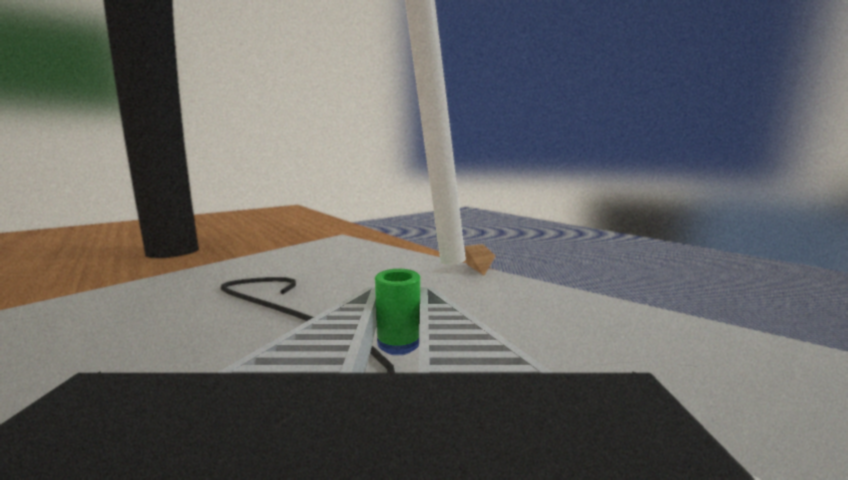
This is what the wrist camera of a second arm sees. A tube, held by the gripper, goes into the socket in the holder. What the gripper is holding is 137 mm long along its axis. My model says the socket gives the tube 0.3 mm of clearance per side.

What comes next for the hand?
Tilt the tube's tail end 8° right, pivoting on its leading end. Move the tube 17 mm left and 10 mm toward the camera. Then guide it straight in.

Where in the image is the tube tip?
(453, 260)

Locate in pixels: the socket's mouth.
(397, 275)

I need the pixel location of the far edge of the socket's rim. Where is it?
(398, 270)

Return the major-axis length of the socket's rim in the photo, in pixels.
29

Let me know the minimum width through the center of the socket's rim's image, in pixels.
10

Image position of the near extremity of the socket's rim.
(396, 281)

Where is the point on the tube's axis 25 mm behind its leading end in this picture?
(443, 184)

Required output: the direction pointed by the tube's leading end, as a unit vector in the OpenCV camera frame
[0.14, 0.96, 0.23]

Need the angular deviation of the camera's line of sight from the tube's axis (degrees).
73

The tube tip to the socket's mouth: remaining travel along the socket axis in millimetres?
1 mm

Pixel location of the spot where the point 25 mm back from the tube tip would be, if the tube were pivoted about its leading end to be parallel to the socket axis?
(454, 184)

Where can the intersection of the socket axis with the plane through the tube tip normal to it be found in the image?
(397, 271)

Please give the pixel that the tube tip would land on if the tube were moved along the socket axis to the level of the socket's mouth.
(452, 264)
